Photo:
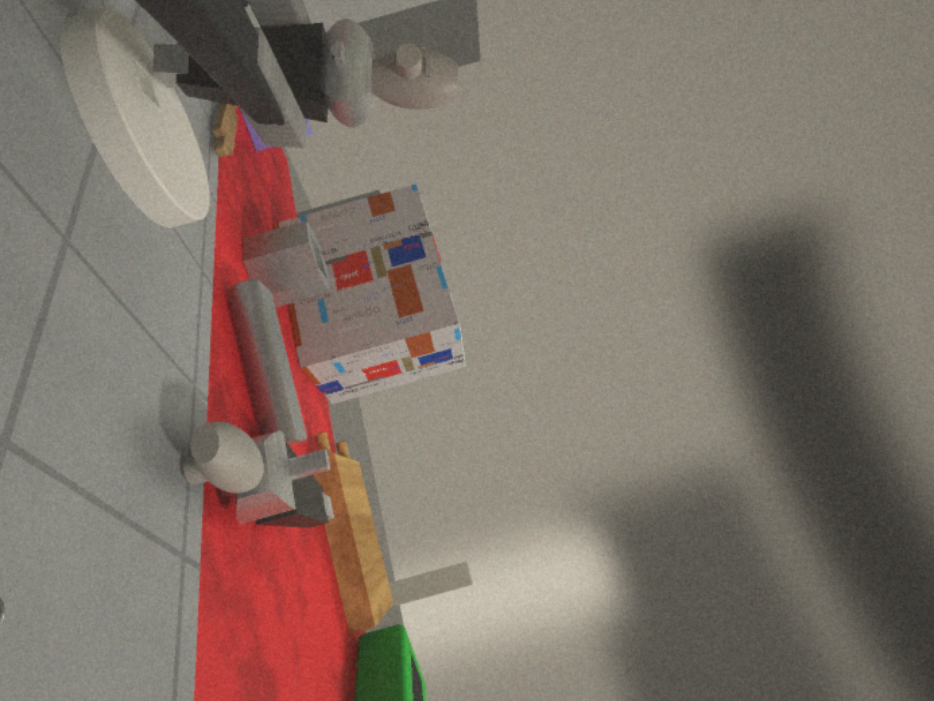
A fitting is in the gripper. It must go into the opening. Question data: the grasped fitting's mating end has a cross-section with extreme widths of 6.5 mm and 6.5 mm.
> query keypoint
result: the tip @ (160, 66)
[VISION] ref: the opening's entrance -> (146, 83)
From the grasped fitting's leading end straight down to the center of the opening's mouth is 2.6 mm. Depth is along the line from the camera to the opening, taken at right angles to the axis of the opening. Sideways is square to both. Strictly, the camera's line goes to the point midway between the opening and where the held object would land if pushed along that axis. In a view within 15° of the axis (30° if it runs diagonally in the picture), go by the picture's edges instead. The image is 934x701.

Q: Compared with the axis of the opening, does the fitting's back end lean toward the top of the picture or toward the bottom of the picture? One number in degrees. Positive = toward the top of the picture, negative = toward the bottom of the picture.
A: -15
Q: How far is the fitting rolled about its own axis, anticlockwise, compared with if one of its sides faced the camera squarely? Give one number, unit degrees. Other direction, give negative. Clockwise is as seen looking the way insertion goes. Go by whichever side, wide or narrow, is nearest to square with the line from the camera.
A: -30
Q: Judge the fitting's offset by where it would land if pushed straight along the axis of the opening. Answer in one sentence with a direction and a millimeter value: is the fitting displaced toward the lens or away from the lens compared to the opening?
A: It is displaced 7 mm away from the lens.
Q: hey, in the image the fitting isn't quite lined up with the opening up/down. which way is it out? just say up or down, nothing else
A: up
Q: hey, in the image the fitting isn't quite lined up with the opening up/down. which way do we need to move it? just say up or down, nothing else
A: down
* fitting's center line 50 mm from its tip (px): (369, 76)
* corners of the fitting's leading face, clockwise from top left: (153, 43), (167, 60), (166, 87), (152, 71)
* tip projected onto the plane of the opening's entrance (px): (149, 69)
